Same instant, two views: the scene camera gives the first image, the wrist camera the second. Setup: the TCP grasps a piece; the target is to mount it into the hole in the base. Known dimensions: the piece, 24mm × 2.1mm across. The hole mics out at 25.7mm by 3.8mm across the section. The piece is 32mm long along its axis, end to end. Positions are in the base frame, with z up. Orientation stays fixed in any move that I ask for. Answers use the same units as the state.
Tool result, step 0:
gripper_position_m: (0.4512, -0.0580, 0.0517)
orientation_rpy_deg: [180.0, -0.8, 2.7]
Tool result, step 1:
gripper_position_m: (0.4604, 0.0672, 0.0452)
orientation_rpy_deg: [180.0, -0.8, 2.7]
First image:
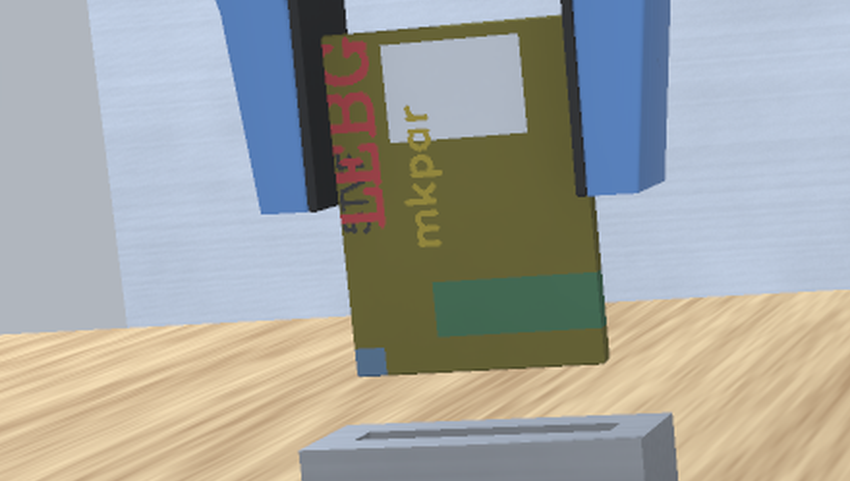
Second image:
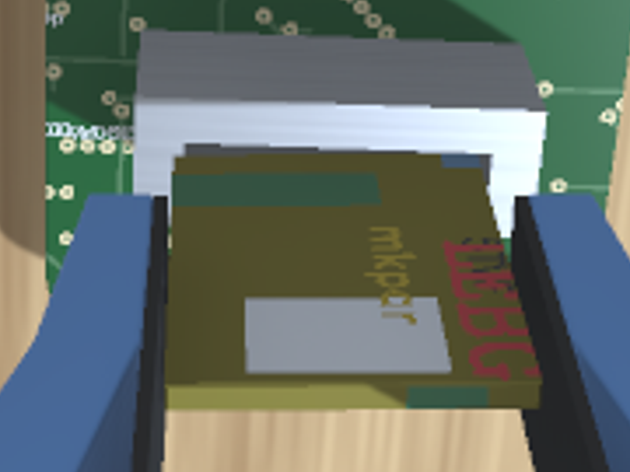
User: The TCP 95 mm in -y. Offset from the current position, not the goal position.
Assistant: (0.0000, -0.0950, 0.0000)

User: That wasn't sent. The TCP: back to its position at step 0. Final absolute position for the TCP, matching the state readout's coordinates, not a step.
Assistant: (0.4512, -0.0580, 0.0517)

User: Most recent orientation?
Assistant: [180.0, -0.8, 2.7]
